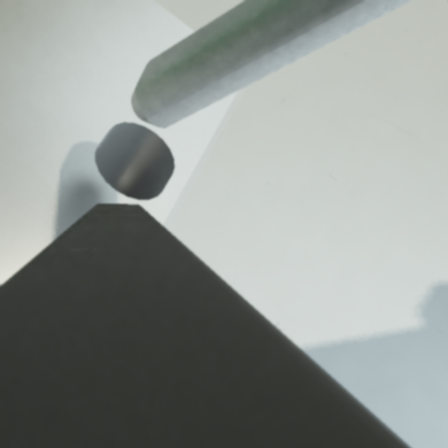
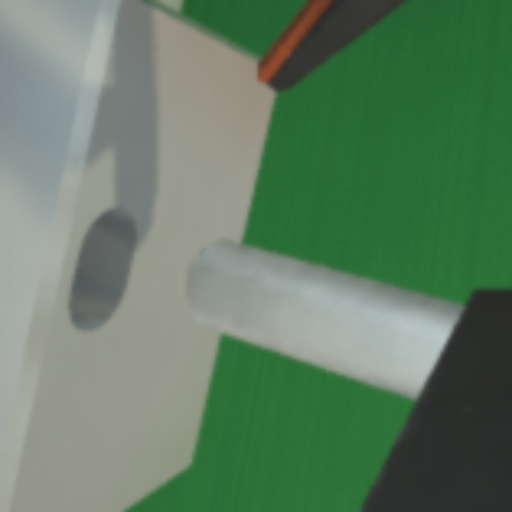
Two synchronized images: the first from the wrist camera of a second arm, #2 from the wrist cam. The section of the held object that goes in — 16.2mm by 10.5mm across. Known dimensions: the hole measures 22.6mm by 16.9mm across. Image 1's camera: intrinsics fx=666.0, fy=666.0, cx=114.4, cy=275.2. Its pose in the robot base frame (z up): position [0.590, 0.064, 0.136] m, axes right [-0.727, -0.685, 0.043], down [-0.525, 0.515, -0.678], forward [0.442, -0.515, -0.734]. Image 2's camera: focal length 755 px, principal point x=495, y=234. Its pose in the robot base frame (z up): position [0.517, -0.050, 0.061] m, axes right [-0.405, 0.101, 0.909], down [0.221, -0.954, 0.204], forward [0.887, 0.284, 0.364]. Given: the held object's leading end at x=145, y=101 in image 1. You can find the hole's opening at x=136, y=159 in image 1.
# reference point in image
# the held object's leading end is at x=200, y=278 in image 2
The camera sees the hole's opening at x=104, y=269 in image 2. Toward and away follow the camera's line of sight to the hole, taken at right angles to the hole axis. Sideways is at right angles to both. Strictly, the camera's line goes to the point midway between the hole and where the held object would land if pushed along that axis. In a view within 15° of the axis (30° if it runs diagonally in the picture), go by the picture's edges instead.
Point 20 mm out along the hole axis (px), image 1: x=183, y=95
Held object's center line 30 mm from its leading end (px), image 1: x=274, y=26
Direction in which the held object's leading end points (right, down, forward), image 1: [-0.68, 0.22, 0.70]
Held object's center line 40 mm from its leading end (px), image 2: x=382, y=335
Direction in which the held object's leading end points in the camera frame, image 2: [-0.89, -0.20, 0.42]
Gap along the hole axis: 14.8 mm
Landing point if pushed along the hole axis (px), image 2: x=124, y=259
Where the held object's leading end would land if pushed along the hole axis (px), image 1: x=112, y=148
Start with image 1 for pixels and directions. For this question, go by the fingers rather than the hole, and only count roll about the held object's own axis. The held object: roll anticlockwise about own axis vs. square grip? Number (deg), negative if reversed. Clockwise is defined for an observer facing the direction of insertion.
-17
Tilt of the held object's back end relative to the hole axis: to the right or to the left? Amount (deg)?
Right, 21°
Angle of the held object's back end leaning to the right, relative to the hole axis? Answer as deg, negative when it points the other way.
21
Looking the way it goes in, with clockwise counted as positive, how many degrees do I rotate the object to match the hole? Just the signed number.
+7
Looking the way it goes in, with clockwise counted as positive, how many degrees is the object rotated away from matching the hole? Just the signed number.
-7
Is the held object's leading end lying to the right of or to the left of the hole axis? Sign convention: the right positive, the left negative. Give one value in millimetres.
-5.4
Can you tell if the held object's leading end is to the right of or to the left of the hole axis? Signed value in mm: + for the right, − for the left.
-5.4
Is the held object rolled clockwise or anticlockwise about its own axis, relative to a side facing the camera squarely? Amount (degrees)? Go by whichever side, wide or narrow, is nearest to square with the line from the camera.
Anticlockwise, 22°
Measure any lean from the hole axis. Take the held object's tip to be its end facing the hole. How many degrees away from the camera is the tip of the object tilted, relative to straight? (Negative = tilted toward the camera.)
2°
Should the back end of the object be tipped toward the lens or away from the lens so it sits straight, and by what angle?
Away from the lens, 2°
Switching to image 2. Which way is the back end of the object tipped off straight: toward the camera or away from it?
The back end is tipped toward the camera.
